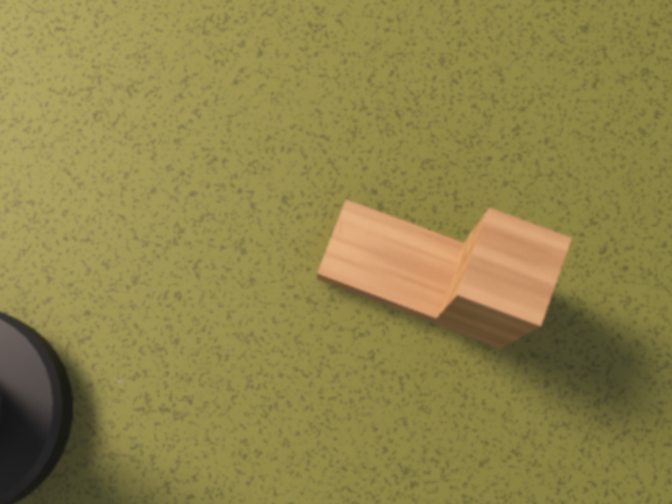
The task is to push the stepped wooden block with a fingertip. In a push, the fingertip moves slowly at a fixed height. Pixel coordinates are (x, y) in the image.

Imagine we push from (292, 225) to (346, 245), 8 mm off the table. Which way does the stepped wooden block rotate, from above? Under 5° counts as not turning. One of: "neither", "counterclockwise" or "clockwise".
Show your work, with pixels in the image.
In the image, it goes mostly right.
The center of mass is at (467, 278). Projected to the push's height, it's at (459, 286).
The push's line passes through the center of mass.
Pushing right, through the center of mass, slides it with almost no turn.
Answer: neither
